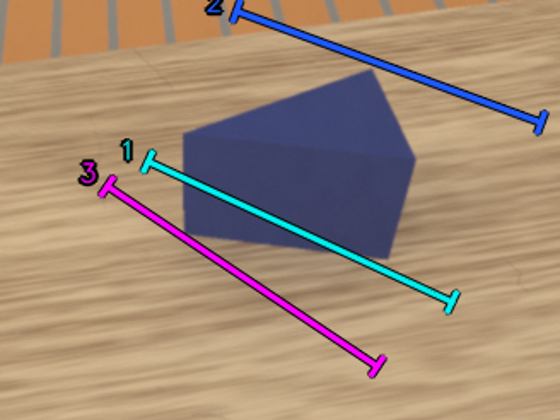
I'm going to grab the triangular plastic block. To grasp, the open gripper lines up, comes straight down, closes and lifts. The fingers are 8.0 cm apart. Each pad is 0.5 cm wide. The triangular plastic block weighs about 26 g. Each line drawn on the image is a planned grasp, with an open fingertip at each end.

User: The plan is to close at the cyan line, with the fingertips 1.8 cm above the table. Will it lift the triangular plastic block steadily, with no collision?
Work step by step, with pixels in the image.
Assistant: Open fingertips: (148, 161) and (451, 302)
Way in: clear.
The fingers overlap it by 1.6 cm from their tips.
Width at the pads: 1.1 cm
Once gripped, the pads press on it about 20° from head-on.
Weight: about 26 g
Center of mass: (315, 172), 2.9 cm horizontally from the middle of where it's gripped
The pads can hold that.
Answer: Yes
